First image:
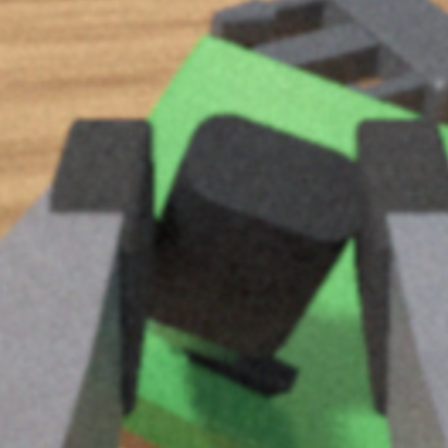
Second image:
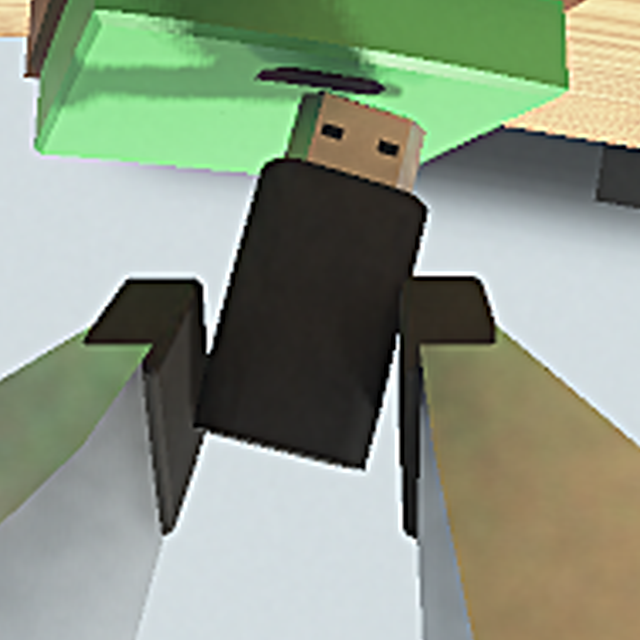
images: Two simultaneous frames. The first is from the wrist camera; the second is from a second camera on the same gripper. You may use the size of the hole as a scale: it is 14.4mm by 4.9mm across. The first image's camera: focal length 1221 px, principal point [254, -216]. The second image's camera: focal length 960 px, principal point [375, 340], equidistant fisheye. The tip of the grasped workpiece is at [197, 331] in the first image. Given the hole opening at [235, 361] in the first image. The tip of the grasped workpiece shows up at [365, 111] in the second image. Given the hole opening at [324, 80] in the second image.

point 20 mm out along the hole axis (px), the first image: [234, 267]
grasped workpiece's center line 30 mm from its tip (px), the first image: [258, 210]
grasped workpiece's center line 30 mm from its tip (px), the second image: [295, 378]
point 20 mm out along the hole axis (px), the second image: [322, 263]
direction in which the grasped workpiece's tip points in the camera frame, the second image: [0.23, -0.96, 0.17]
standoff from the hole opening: 2.9 mm
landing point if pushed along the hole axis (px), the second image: [365, 86]
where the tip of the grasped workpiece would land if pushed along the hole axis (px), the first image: [198, 344]

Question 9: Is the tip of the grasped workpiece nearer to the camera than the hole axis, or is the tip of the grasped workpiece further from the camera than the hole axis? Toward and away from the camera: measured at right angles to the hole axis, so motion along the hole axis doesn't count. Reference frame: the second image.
further

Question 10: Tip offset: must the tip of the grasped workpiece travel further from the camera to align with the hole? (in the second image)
no

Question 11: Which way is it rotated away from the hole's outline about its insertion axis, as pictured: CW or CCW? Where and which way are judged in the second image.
CCW

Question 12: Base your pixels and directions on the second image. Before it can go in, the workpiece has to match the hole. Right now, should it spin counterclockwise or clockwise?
clockwise

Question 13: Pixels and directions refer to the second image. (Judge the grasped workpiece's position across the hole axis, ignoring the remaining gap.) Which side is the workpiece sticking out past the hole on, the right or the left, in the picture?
right

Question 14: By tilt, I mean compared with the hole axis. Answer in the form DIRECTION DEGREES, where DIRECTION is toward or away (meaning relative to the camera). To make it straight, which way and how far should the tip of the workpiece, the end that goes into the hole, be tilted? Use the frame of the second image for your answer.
toward 5

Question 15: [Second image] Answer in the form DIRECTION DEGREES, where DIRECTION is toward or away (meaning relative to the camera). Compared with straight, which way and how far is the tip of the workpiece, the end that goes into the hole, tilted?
away 5

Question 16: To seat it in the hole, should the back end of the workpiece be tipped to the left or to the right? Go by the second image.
right

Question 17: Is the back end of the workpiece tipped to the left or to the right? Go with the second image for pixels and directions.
left

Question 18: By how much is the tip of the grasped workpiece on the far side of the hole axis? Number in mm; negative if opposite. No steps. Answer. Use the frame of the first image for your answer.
2.3

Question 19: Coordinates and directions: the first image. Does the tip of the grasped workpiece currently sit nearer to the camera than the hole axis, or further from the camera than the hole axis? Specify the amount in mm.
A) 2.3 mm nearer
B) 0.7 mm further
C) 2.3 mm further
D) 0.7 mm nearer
C
